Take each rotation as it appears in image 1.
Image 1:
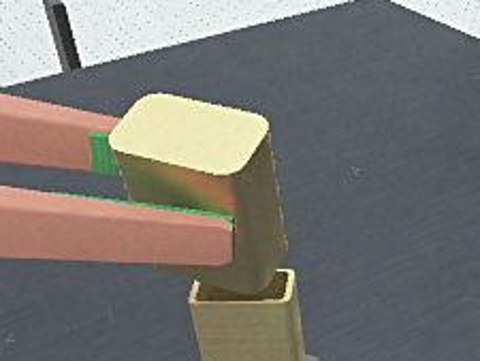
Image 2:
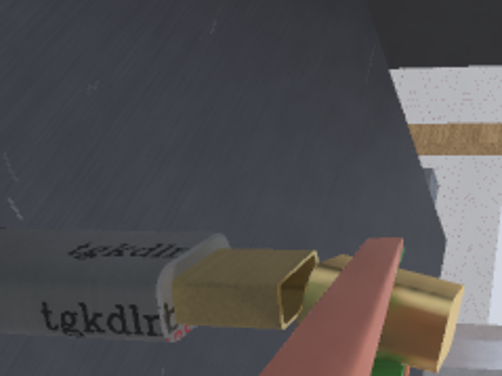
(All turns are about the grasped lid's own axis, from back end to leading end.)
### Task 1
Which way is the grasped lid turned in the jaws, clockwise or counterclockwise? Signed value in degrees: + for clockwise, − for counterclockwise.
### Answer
18
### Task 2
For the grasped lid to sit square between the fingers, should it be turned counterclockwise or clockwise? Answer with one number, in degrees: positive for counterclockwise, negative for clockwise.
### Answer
18
